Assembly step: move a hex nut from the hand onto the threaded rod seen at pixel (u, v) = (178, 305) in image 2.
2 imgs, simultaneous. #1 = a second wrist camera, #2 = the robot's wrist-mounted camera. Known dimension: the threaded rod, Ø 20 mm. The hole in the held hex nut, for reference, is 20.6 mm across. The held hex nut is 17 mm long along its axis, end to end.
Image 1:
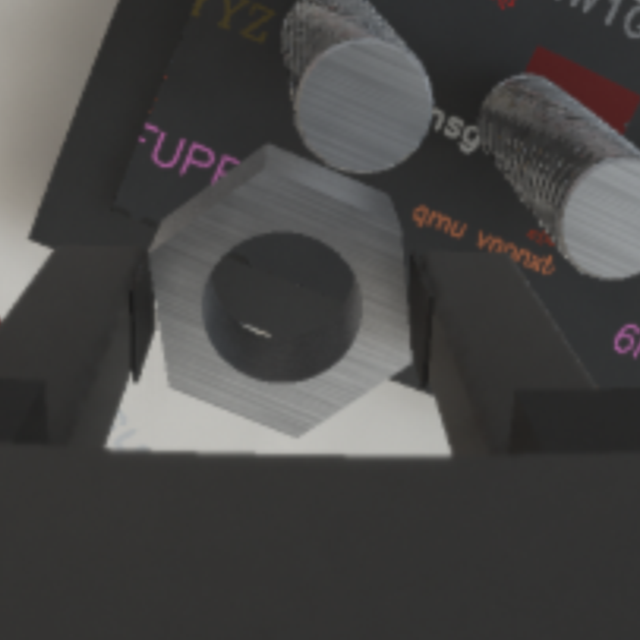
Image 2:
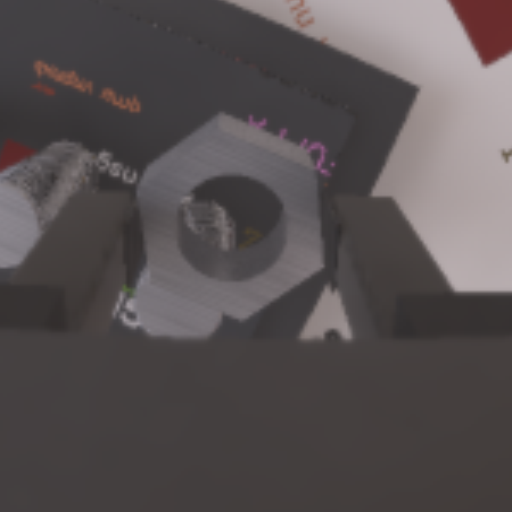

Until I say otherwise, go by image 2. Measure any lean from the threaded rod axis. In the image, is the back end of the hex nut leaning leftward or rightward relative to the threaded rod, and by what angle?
Rightward, 3°
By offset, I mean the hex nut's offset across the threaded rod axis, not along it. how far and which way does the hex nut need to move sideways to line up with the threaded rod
5.4 mm left
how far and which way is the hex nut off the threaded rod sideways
5.4 mm right
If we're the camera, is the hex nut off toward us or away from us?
toward us
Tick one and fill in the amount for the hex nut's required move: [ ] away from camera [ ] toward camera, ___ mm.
Away from camera, 25.3 mm
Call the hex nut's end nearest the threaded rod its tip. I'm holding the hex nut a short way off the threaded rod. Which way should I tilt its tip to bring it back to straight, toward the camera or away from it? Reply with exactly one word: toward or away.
away
